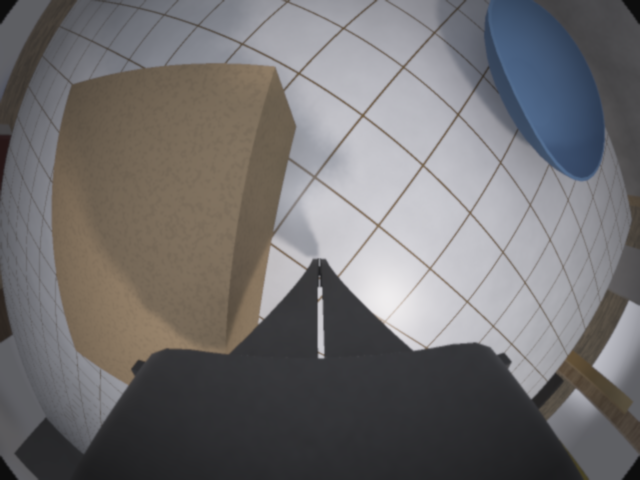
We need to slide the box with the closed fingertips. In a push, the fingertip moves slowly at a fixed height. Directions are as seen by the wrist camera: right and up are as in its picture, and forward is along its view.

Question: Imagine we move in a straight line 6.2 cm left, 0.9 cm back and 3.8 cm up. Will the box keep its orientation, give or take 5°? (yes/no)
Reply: no
